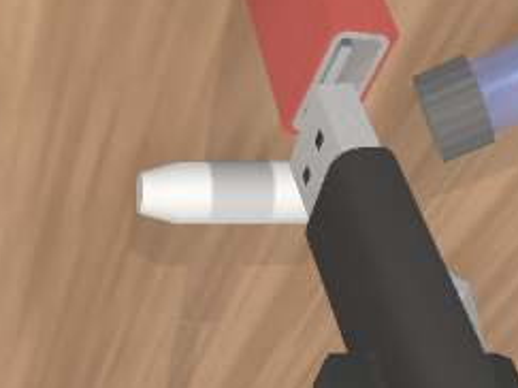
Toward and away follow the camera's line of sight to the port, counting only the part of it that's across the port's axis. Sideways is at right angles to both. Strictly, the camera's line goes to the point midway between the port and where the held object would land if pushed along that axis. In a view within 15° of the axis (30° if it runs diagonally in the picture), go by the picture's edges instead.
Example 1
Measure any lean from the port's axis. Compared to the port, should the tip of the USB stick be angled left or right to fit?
Right.

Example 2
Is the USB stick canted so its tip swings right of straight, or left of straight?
Left

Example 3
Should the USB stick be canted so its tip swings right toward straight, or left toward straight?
Right

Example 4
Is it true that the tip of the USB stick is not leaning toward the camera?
No

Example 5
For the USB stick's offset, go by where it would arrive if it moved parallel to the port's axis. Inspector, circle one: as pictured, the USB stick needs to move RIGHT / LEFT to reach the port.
Right

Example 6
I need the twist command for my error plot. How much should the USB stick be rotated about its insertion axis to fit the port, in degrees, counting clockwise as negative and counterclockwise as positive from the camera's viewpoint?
-8°
